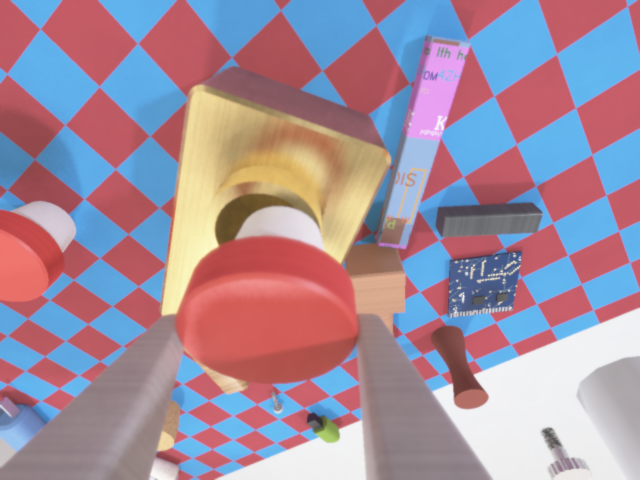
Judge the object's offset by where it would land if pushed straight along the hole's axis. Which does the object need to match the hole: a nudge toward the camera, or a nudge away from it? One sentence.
It needs a nudge away from the camera.

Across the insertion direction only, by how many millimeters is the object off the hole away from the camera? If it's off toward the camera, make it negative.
-2.7 mm

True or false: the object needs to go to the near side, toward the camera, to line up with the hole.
False

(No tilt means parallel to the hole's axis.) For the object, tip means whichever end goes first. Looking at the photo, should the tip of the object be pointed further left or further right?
It should be pointed further right.

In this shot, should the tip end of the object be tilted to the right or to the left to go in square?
It should be tilted to the right.

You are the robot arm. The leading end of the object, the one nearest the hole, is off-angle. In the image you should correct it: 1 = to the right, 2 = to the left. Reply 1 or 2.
1

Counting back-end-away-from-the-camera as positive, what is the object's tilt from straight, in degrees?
6.3 degrees

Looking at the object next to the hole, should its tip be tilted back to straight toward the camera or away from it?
Its tip should be tilted back away from the camera.

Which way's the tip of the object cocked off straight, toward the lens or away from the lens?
Toward

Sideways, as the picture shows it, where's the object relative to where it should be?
Too far right

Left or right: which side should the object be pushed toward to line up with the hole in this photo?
left

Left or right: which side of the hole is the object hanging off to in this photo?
right
